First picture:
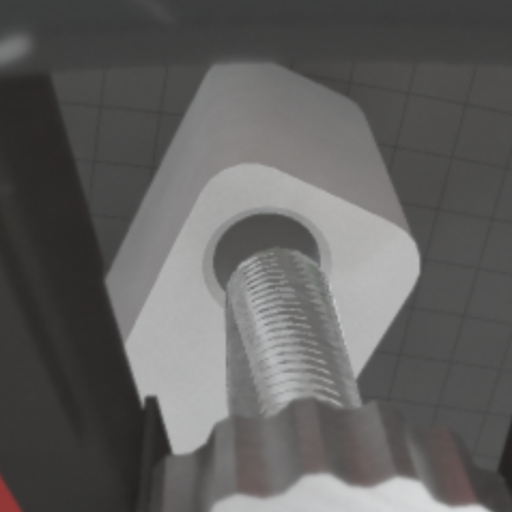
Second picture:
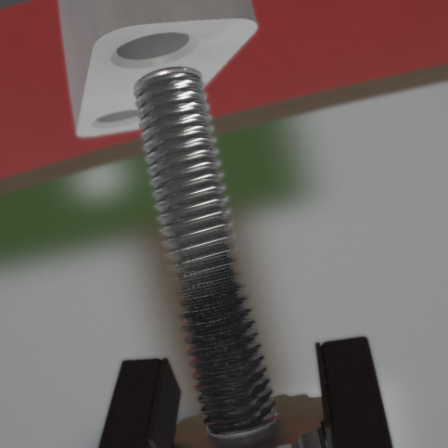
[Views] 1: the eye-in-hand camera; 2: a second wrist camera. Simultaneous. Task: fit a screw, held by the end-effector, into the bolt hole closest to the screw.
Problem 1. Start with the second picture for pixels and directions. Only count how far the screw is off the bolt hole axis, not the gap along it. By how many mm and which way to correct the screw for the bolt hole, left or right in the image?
2.1 mm left
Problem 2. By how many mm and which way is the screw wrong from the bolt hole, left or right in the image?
2.1 mm right
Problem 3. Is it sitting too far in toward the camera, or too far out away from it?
Too far out away from it
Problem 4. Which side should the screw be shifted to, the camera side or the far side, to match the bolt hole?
The camera side, 2.1 mm.
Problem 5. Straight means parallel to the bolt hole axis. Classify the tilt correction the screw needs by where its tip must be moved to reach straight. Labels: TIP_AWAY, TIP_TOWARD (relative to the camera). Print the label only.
TIP_TOWARD
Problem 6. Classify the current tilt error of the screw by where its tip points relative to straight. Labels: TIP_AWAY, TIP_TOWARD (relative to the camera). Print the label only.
TIP_AWAY
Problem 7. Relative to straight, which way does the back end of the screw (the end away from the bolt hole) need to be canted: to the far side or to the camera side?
Far side
